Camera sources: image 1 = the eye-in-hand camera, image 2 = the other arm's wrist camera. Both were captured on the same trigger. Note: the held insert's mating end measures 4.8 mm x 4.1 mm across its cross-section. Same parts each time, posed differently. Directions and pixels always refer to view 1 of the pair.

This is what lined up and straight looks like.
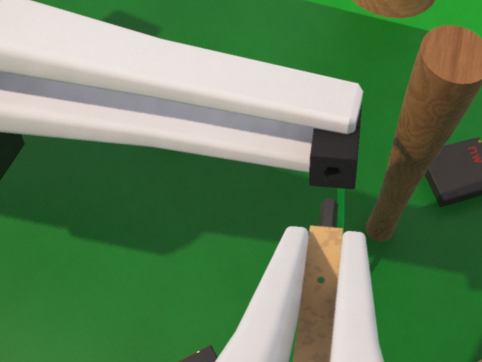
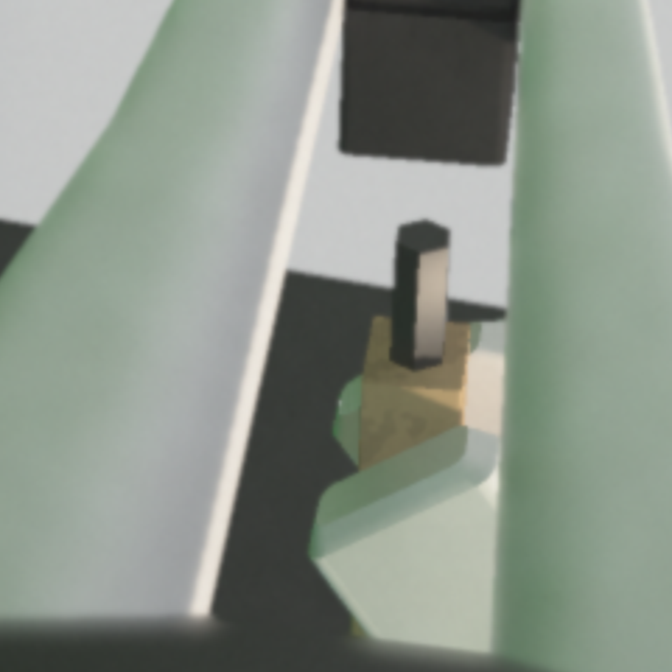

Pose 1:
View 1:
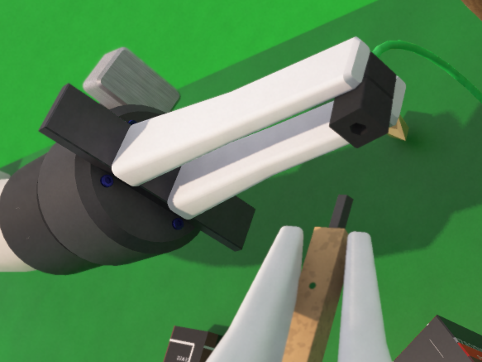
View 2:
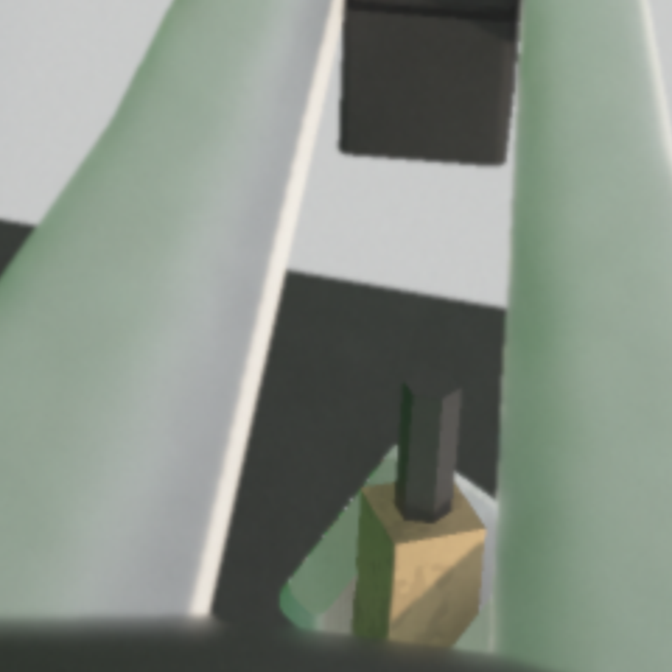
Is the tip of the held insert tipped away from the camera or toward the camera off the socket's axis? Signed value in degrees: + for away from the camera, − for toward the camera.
-7

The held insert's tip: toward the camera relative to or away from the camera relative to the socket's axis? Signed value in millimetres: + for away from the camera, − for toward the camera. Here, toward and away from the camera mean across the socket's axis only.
-2

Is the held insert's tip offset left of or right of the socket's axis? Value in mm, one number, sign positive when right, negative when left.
0
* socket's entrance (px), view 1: [358, 129]
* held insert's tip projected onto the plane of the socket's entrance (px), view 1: [358, 125]
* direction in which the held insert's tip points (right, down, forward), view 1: [0.23, -0.86, 0.46]
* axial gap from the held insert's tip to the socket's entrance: 26 mm

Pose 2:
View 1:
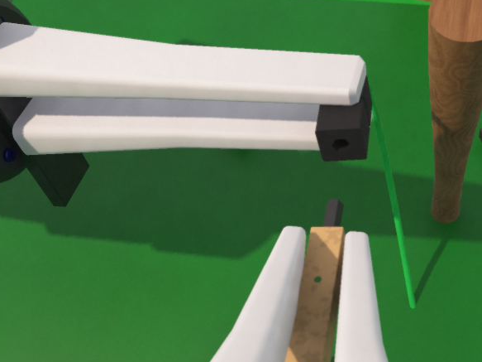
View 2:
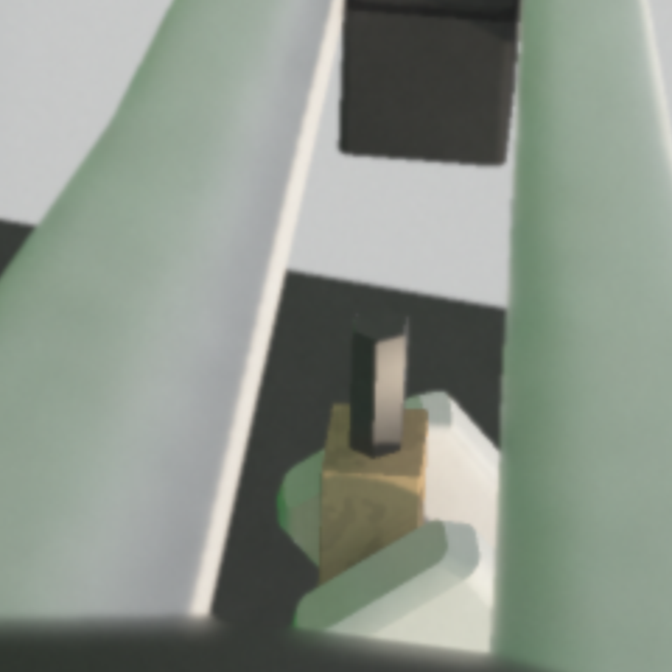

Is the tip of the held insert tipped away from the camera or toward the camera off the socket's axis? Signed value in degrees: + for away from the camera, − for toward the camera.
0

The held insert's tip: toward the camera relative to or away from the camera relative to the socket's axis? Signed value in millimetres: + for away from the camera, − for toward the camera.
3

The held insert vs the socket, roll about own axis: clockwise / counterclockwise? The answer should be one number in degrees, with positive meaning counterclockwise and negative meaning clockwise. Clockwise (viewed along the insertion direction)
-1

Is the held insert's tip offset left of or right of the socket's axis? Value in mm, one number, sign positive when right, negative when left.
0
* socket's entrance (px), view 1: [341, 145]
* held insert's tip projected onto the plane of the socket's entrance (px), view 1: [342, 152]
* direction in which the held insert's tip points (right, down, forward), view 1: [0.10, -0.76, 0.64]
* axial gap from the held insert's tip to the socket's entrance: 19 mm

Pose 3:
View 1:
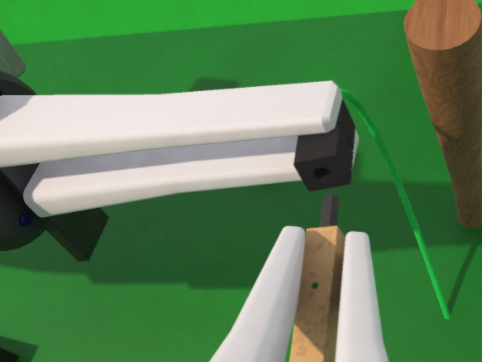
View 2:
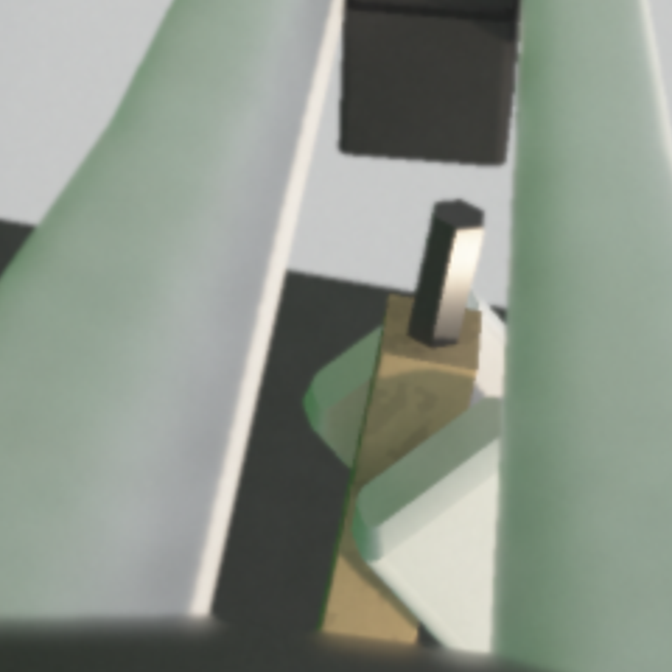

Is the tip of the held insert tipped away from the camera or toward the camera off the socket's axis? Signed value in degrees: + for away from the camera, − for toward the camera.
-9

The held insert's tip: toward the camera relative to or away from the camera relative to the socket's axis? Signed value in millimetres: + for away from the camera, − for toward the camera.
-4

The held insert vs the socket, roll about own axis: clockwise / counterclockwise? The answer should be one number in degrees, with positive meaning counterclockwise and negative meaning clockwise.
-1

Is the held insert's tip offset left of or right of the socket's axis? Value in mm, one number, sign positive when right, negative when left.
3
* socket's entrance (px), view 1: [322, 173]
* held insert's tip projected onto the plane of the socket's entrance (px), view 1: [334, 165]
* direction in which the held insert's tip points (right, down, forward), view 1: [0.07, -0.86, 0.51]
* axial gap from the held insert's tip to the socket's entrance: 12 mm
